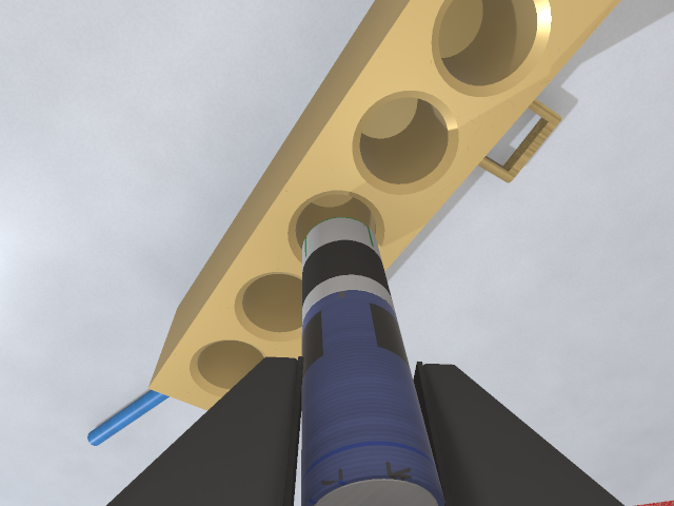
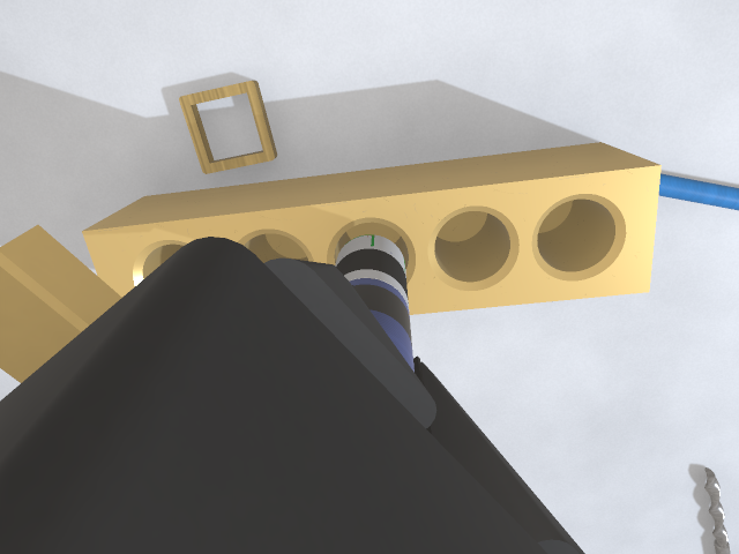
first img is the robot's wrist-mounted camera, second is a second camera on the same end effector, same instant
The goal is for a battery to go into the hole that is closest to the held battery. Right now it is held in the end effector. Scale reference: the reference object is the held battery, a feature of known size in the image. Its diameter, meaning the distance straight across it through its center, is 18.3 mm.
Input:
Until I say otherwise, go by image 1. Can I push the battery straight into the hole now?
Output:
Yes. It's lined up and straight, so slide it straight in.
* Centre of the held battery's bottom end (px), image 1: [340, 249]
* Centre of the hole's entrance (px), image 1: [336, 234]
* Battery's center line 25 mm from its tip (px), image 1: [348, 315]
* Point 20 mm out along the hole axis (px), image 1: [341, 280]
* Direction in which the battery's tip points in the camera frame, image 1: [-0.06, -0.53, 0.85]
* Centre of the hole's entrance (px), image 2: [371, 260]
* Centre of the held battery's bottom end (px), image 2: [370, 267]
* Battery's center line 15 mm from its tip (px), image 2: [368, 290]
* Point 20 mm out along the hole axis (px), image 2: [368, 290]
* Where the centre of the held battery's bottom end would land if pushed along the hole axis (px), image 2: [371, 258]
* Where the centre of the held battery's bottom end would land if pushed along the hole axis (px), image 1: [338, 236]
